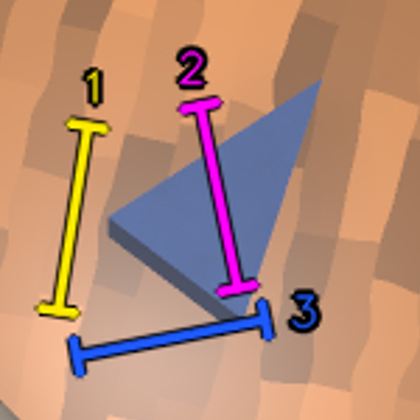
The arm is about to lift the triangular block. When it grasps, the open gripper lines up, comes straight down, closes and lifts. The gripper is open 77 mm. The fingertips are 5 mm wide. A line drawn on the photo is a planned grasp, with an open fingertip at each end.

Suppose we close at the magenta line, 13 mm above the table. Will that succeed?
No
